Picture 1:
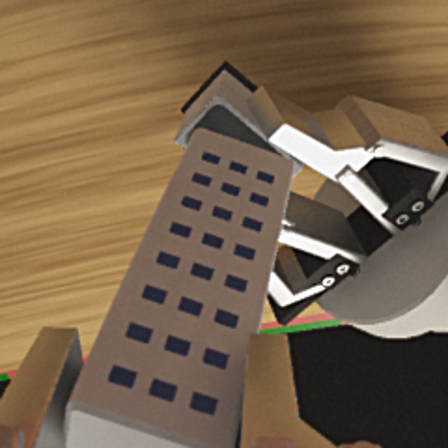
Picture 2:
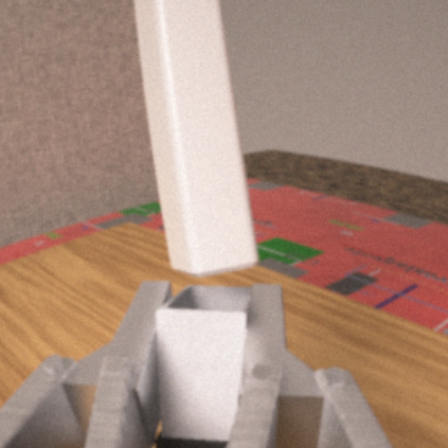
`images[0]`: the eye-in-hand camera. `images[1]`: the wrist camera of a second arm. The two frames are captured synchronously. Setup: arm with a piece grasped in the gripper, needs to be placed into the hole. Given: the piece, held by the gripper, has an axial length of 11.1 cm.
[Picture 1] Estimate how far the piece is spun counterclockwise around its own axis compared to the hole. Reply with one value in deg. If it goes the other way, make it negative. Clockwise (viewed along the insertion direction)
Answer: 23

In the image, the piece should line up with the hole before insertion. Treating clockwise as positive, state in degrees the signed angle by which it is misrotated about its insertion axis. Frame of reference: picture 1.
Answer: -23°

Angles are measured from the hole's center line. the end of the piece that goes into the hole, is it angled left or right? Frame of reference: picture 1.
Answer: right

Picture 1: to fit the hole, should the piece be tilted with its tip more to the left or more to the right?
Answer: left

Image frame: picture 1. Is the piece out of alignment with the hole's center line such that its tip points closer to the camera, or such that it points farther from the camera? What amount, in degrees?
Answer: 9 deg closer

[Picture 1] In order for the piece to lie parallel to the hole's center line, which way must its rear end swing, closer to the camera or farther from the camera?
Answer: Closer

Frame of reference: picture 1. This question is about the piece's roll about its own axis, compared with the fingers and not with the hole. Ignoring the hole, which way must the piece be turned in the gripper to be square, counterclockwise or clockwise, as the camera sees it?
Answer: It must be turned counterclockwise in the gripper.

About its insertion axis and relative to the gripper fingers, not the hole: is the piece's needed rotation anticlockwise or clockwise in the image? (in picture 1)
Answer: anticlockwise

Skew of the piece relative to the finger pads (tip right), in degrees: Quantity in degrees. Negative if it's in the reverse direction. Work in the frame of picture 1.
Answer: 7

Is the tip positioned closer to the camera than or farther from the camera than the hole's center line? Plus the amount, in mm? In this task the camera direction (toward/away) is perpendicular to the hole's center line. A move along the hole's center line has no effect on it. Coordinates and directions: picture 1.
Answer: 0.3 mm farther
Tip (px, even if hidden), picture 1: (239, 163)
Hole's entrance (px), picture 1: (239, 153)
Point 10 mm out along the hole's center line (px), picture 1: (237, 164)
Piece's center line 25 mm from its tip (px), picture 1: (224, 206)
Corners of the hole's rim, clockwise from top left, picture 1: (217, 100), (296, 167), (258, 203), (180, 140)
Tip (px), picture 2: (212, 268)
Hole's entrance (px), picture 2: (212, 296)
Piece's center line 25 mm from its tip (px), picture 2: (197, 175)
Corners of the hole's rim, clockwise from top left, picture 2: (164, 308), (190, 285), (250, 287), (239, 311)
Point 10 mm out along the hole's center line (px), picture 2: (212, 260)
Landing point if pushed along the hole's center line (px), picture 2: (211, 297)
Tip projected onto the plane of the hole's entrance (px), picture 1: (240, 154)
